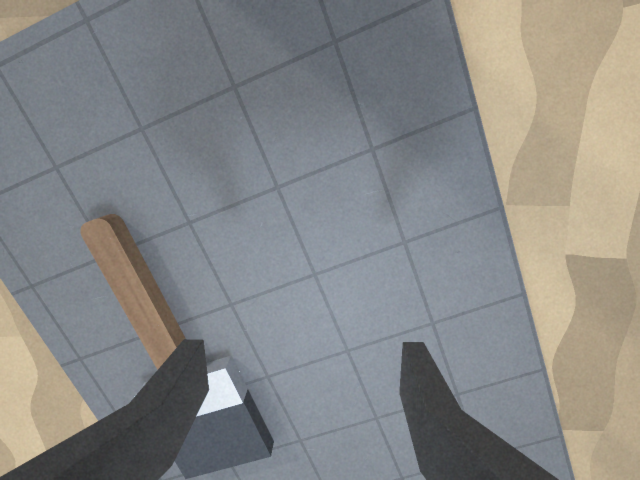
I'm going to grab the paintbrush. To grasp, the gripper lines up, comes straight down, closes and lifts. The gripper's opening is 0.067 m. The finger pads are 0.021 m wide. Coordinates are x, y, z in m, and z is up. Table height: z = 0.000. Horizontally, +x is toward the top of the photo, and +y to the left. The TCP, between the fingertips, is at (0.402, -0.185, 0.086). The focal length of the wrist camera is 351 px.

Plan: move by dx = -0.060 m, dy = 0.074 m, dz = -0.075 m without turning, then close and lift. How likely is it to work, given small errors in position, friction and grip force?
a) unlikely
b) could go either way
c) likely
b

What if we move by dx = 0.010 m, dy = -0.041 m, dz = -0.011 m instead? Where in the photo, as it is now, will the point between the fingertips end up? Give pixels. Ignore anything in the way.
(419, 327)

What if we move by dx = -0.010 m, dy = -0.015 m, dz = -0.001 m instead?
(346, 389)

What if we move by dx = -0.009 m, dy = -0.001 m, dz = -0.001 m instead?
(305, 388)

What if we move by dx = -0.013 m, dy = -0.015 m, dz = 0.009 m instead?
(345, 421)
